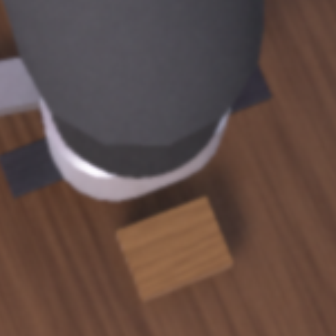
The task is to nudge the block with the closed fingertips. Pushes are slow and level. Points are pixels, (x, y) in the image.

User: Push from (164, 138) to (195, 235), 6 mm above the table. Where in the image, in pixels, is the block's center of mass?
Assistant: (174, 249)

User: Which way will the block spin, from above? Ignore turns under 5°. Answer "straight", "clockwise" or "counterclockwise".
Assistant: clockwise
